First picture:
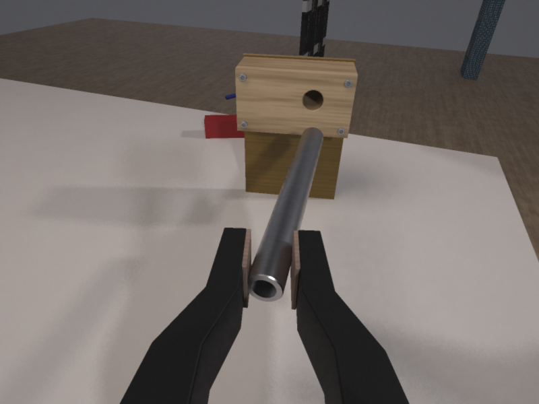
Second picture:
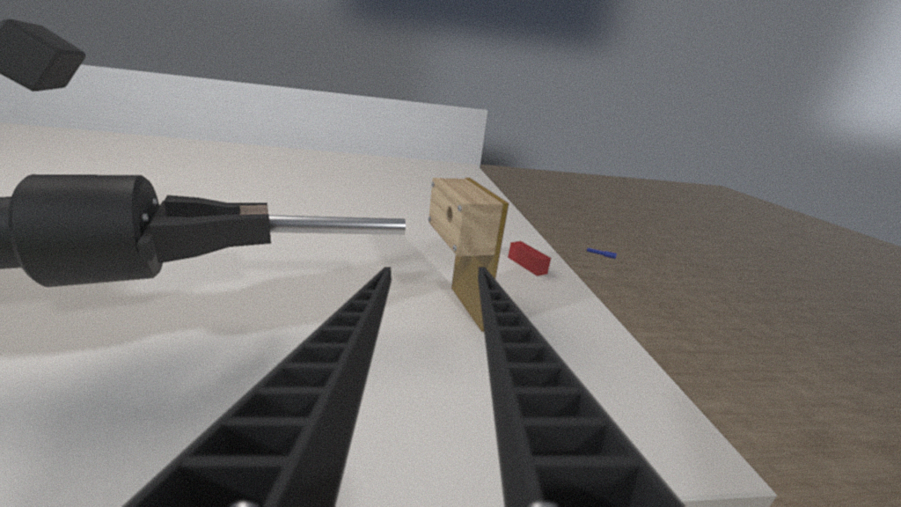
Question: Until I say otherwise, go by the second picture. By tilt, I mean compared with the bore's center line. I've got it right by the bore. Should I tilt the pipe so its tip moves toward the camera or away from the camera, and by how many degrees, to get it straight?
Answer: Tip away from the camera, 6°
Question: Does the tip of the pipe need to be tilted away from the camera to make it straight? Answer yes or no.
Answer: yes
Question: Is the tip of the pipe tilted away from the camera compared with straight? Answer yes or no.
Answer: no
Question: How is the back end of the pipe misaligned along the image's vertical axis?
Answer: Tilted up
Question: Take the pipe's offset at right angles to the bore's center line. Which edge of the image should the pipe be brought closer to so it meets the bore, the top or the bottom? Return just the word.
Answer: top
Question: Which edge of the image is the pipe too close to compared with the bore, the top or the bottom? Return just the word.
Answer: bottom
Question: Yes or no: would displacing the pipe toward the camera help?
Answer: Yes
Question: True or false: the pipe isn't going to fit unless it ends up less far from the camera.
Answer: True
